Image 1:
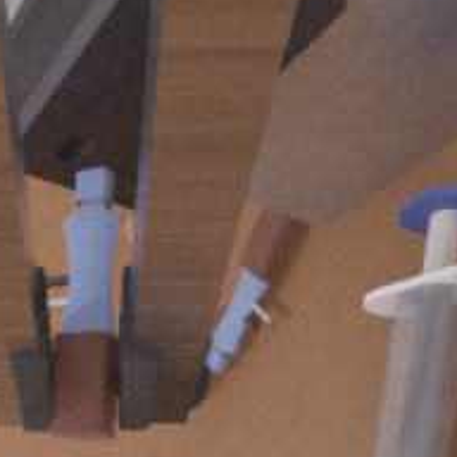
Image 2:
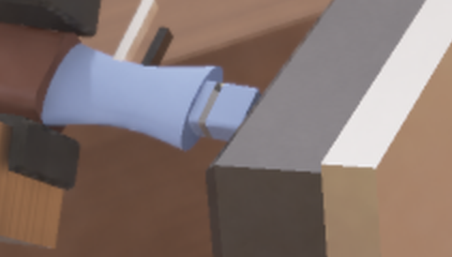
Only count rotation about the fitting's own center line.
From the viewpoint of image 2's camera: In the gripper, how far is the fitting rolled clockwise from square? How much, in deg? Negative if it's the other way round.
27
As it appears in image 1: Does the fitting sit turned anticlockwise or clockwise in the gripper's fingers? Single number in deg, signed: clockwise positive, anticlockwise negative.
-27
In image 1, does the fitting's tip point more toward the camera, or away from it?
away
